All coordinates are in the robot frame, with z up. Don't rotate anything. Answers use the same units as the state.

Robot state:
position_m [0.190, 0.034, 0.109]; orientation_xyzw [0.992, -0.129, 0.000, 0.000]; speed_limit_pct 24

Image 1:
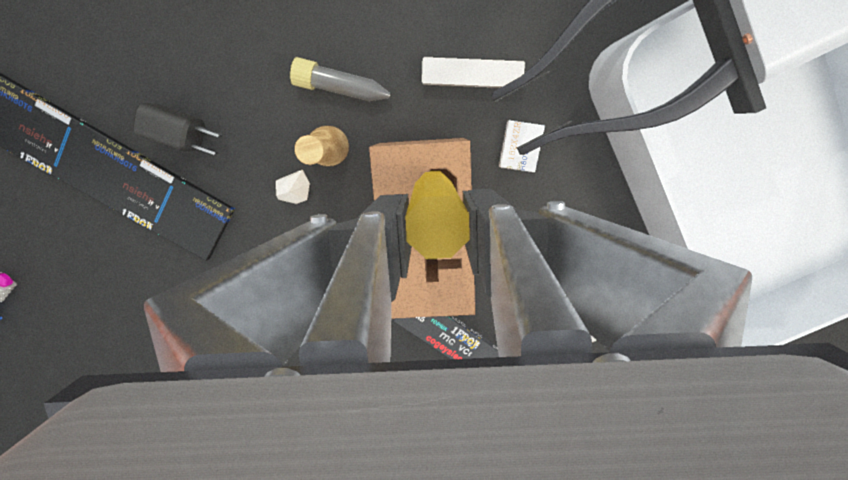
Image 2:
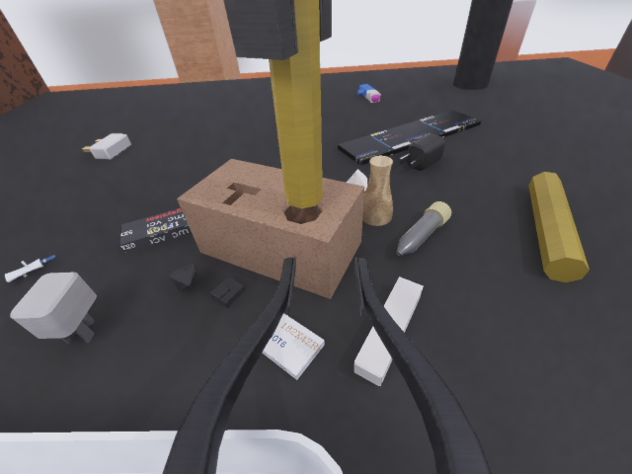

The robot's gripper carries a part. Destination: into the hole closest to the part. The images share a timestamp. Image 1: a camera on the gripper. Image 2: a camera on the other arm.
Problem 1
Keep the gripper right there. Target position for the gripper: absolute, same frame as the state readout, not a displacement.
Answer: [0.190, 0.034, 0.109]
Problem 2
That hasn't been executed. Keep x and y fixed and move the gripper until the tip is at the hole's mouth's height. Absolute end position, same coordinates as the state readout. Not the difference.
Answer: [0.190, 0.034, 0.101]
